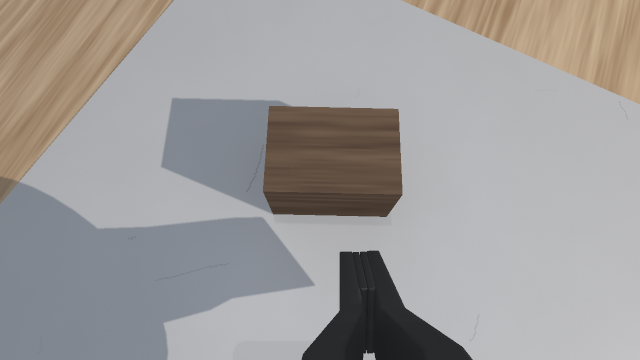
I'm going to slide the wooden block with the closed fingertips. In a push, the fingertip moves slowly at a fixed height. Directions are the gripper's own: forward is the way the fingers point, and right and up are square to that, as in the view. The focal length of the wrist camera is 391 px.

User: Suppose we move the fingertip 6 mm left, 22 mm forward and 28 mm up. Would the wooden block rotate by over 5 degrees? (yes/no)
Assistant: no

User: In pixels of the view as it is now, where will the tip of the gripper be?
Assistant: (336, 179)

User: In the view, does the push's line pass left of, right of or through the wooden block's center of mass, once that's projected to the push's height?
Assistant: Through it

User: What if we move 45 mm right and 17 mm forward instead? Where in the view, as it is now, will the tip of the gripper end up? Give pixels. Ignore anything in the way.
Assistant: (475, 251)

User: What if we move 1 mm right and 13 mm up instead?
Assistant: (362, 246)

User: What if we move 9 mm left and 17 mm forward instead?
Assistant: (329, 255)
